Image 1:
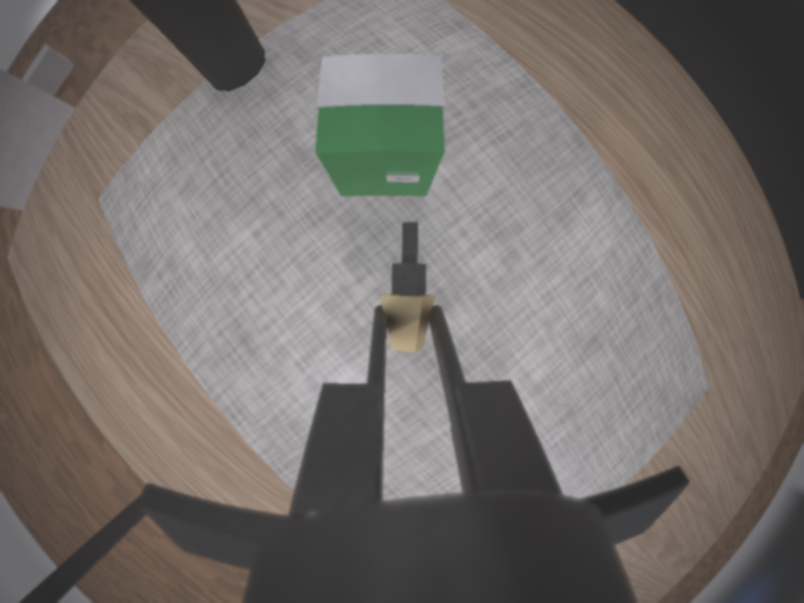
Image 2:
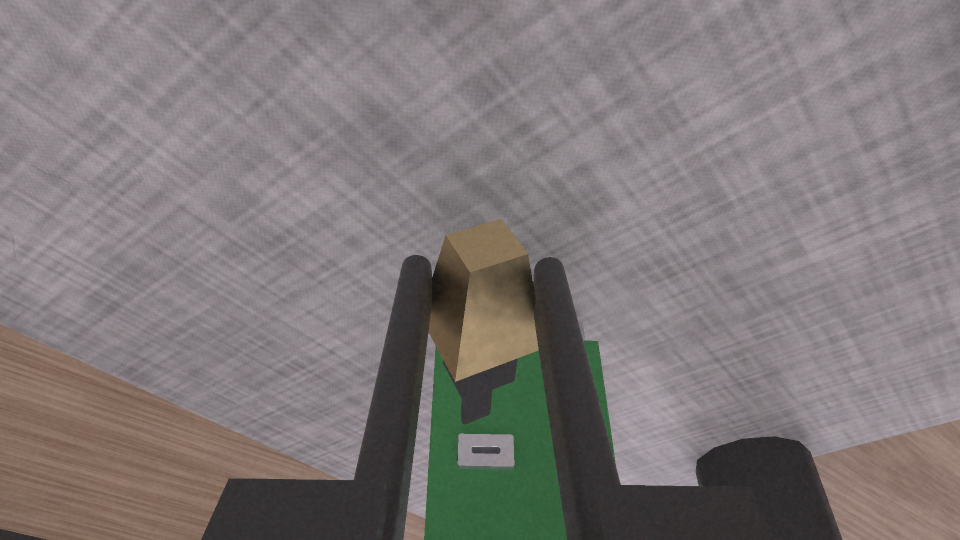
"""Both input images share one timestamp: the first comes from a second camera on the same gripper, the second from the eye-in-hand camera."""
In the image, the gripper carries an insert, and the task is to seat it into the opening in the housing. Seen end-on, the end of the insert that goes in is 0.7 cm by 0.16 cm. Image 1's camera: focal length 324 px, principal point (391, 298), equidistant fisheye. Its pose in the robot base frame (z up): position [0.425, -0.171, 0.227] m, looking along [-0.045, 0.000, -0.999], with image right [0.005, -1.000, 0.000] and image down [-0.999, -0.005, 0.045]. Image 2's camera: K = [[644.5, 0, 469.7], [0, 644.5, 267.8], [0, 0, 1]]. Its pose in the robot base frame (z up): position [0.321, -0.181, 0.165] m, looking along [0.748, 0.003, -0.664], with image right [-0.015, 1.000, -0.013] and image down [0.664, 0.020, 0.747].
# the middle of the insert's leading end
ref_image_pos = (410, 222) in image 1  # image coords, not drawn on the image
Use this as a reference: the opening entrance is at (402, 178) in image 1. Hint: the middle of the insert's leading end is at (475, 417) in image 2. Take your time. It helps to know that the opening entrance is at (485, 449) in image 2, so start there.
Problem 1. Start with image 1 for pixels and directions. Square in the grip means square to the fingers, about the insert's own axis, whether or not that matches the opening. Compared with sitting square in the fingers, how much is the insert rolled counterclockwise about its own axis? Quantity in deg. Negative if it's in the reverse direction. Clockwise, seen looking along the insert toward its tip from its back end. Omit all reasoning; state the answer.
26
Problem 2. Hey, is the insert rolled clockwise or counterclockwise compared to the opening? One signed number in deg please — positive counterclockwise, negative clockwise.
26
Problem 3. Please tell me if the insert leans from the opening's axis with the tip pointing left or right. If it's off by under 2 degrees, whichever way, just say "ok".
ok
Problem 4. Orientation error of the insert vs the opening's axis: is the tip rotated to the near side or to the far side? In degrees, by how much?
Near side, 3 degrees
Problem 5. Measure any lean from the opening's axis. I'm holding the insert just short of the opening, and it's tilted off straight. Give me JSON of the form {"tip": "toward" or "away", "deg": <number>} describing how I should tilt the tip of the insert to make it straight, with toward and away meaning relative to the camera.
{"tip": "away", "deg": 3}
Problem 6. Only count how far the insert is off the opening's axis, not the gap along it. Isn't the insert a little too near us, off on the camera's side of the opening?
Yes
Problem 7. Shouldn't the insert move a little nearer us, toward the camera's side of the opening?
No
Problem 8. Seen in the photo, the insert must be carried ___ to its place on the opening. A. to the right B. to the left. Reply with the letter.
B
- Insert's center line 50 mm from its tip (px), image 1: (407, 341)
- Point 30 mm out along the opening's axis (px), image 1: (402, 247)
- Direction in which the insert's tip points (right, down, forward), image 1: [0.02, -1.00, -0.09]
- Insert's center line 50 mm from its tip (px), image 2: (485, 258)
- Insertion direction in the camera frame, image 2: [-0.02, 0.66, 0.75]
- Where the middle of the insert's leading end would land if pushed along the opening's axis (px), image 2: (473, 456)
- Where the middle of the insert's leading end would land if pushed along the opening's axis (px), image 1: (410, 177)
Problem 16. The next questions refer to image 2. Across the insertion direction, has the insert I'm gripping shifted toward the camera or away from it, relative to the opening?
It has shifted toward the camera.
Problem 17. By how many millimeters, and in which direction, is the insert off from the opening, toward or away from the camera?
1.8 mm toward the camera
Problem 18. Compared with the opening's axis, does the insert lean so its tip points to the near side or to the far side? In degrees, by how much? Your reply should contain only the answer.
Near side, 3 degrees
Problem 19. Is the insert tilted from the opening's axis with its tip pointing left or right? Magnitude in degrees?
Left, 1 degree
